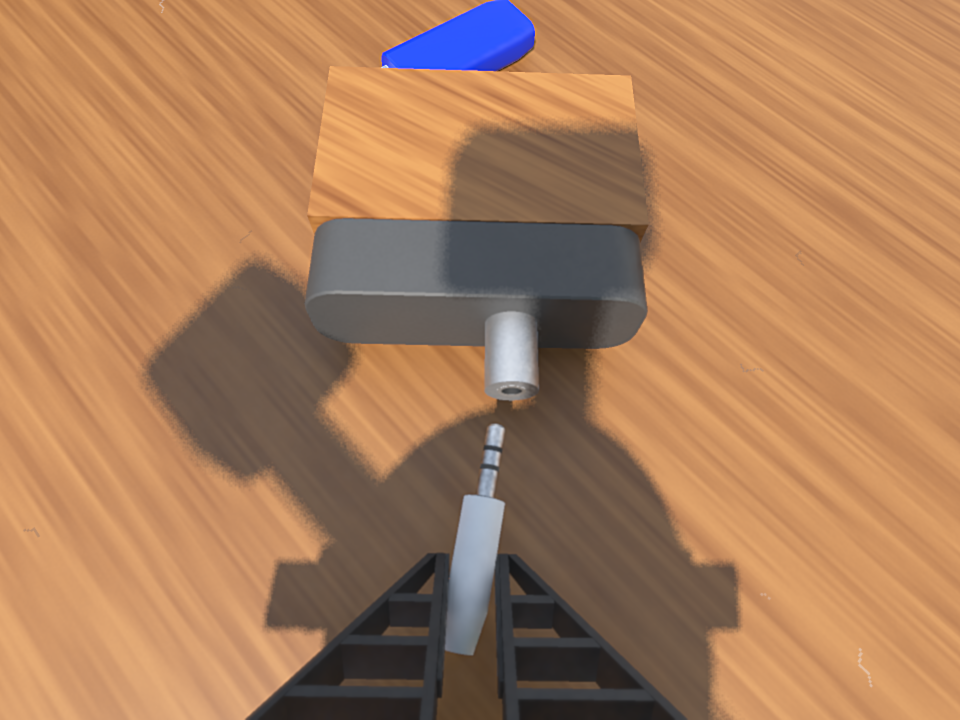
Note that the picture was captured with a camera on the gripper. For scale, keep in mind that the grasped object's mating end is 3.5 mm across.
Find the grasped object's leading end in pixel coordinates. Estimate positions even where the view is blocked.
(496, 426)
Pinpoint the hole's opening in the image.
(511, 391)
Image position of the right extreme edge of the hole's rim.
(522, 390)
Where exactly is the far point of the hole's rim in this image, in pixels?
(511, 394)
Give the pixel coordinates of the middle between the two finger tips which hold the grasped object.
(472, 561)
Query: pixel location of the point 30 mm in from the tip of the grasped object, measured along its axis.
(468, 592)
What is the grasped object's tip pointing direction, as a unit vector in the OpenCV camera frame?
[0.17, -0.92, 0.35]
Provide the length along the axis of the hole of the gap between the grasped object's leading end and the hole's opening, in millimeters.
8 mm
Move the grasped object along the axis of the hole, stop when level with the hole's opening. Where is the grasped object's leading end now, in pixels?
(496, 385)
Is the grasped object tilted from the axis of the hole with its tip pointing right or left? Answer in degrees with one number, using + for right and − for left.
9
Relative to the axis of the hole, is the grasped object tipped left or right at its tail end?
Left
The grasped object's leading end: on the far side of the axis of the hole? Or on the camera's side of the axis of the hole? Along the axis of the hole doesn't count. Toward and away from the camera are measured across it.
Camera's side
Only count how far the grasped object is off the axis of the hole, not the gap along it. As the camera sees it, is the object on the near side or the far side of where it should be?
the near side
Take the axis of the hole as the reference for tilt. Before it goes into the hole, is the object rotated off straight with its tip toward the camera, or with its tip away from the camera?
It's rotated with its tip toward the camera.
